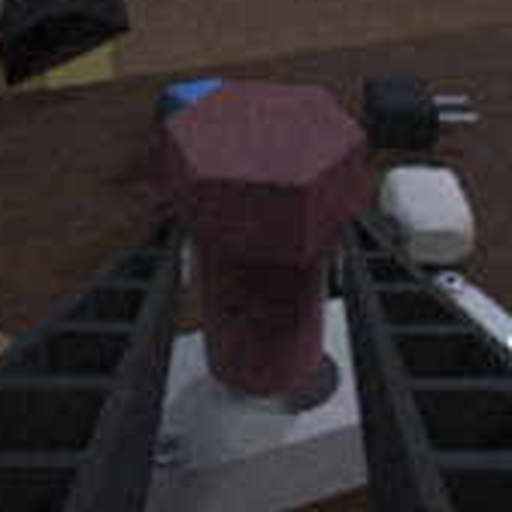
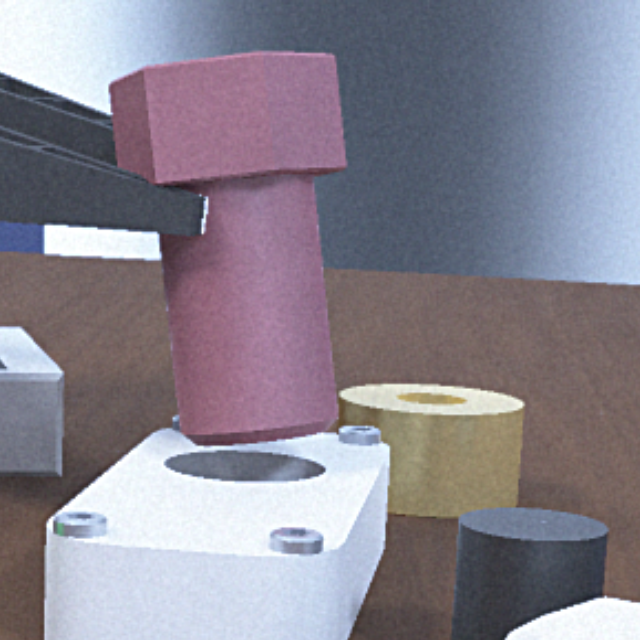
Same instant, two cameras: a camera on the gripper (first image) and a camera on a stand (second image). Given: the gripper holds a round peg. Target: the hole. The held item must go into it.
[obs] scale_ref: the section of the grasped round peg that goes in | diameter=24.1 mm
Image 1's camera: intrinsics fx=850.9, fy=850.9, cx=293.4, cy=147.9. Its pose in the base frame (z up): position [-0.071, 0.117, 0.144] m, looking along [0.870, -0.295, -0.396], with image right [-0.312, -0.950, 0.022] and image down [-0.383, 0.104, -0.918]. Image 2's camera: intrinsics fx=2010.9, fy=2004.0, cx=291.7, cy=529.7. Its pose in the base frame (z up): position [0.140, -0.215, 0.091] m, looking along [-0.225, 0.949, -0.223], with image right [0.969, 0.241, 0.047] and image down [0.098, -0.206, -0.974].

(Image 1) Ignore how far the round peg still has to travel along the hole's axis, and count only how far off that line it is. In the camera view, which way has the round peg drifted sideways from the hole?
To the left
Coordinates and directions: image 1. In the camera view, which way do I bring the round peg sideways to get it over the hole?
To the right
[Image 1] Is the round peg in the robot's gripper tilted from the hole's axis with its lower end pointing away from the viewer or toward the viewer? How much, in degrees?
11° away
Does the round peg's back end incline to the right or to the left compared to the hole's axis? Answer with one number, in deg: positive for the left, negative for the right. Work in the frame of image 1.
0
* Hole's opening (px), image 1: (281, 374)
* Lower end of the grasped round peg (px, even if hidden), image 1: (263, 357)
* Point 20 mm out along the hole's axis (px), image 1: (282, 291)
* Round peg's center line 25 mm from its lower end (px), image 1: (263, 264)
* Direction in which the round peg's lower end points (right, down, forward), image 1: [-0.02, 0.83, 0.56]
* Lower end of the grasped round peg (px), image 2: (261, 437)
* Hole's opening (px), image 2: (245, 466)
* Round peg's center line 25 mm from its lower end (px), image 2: (242, 273)
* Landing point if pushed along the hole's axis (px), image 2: (259, 463)
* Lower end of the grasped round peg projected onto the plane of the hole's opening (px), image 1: (263, 372)
